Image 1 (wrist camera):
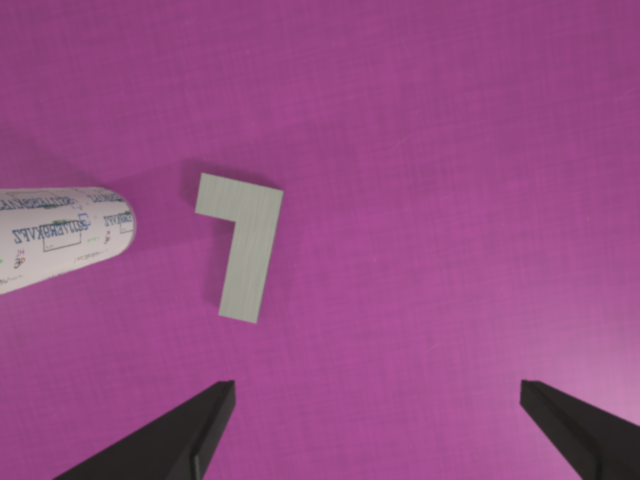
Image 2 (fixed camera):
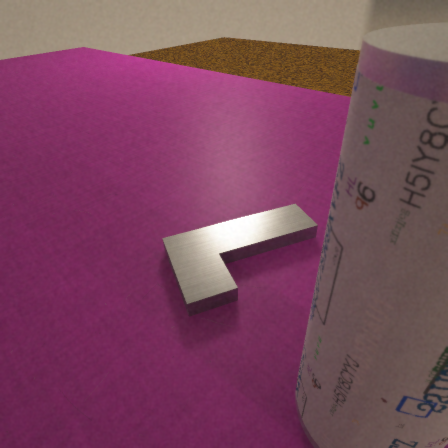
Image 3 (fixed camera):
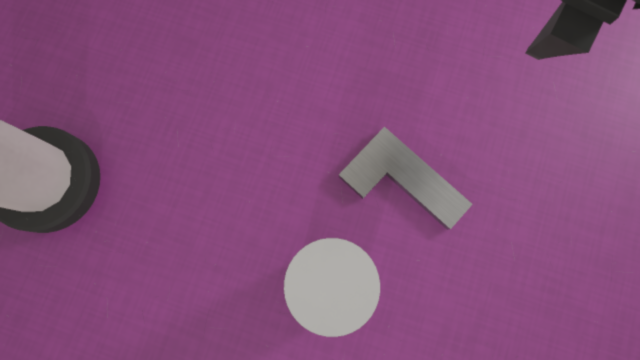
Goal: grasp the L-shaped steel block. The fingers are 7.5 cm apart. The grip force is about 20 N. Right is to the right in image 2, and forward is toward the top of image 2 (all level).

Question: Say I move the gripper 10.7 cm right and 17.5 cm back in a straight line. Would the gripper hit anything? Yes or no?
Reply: No
